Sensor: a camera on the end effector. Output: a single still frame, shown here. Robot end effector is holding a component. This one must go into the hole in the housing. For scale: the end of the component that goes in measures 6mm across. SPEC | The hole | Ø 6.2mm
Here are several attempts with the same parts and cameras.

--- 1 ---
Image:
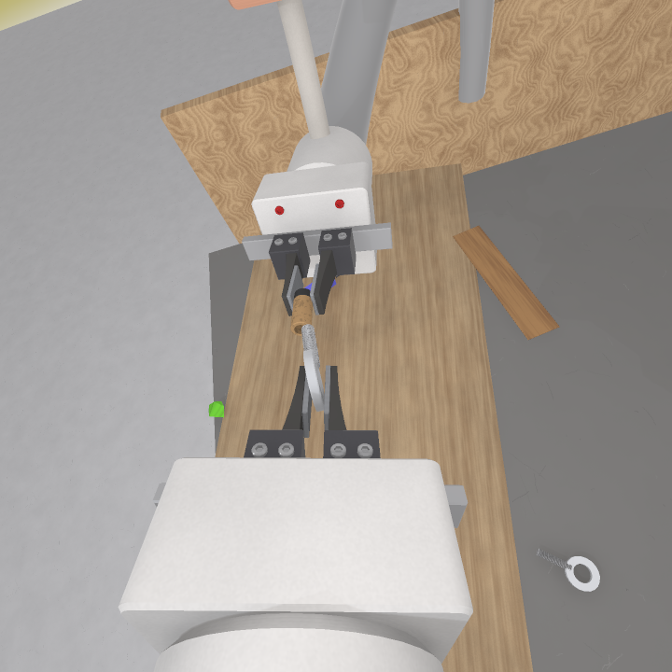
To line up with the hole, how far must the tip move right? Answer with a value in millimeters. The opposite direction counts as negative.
-3.1
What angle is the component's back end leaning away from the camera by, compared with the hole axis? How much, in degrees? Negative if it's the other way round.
-10
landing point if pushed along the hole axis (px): [307, 327]

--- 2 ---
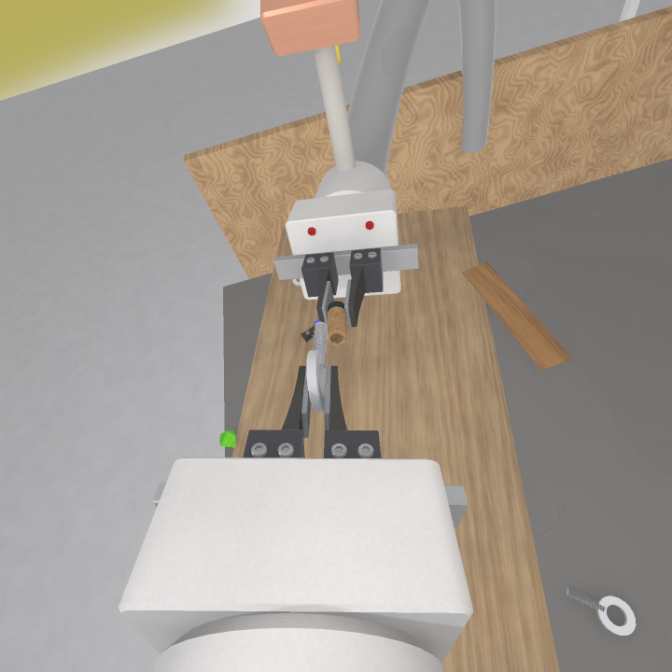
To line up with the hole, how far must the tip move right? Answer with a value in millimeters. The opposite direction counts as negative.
7.5
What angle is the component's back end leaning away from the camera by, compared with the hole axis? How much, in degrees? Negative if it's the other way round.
0
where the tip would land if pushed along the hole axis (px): [321, 324]

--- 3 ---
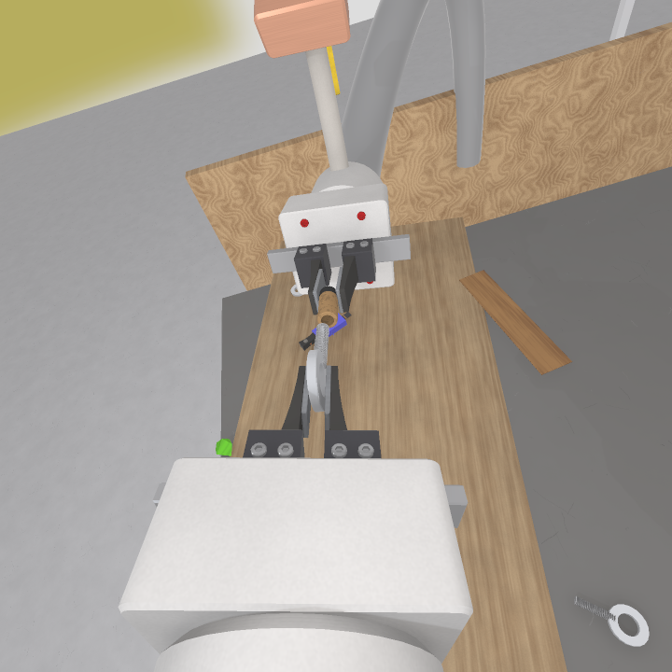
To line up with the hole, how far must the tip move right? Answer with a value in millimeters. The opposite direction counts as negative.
2.0
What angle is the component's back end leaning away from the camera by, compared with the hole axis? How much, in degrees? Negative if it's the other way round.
2
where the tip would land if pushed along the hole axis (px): [323, 320]

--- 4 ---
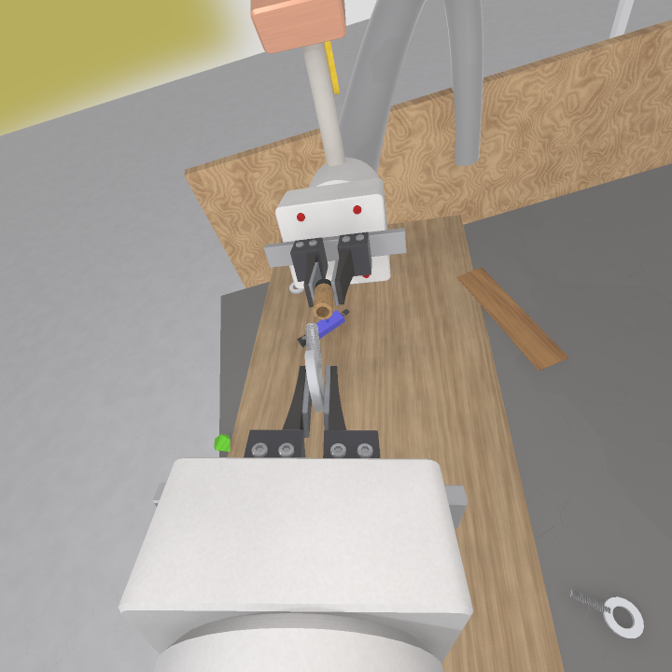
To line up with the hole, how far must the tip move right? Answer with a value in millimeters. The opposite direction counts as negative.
4.6
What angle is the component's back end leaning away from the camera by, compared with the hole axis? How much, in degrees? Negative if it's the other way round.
2
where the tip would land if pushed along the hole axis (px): [312, 314]

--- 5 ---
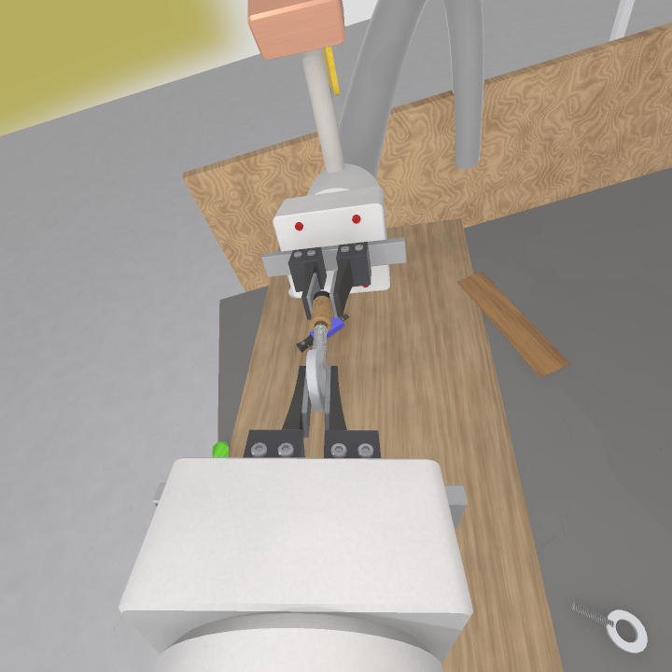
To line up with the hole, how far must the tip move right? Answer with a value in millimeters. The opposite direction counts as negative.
0.0
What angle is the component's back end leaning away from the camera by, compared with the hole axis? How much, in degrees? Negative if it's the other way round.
0
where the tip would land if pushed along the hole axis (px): [320, 325]

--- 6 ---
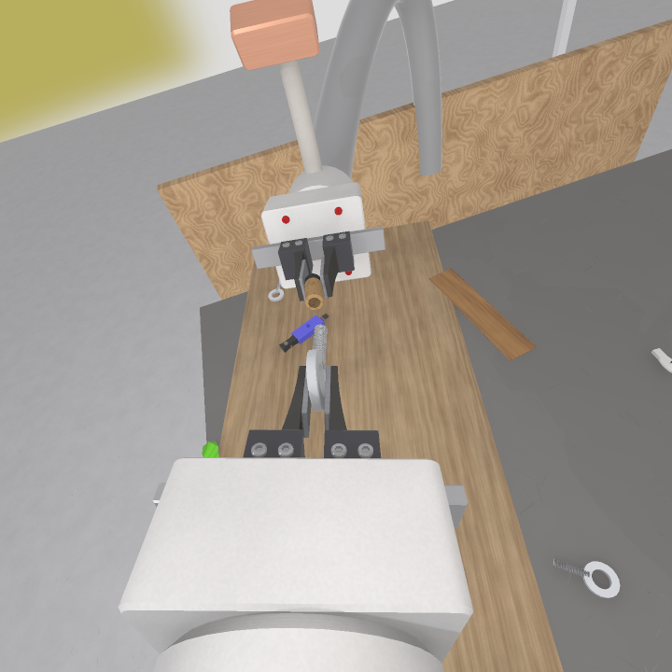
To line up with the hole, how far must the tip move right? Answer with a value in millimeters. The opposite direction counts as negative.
-2.2
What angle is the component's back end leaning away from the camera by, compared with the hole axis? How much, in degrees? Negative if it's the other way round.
2
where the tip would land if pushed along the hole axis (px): [318, 301]

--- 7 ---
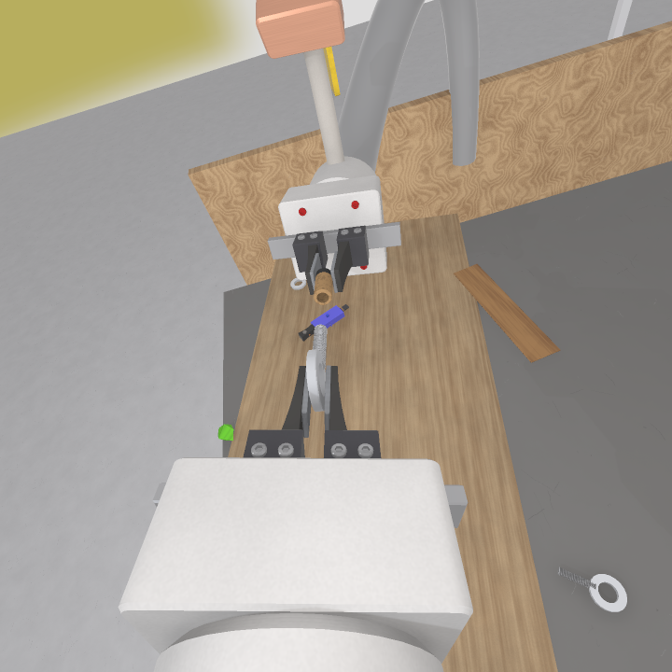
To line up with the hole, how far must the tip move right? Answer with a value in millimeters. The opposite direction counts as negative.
0.0
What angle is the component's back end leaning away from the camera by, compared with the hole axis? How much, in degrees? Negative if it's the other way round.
0
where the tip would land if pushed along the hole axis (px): [322, 297]
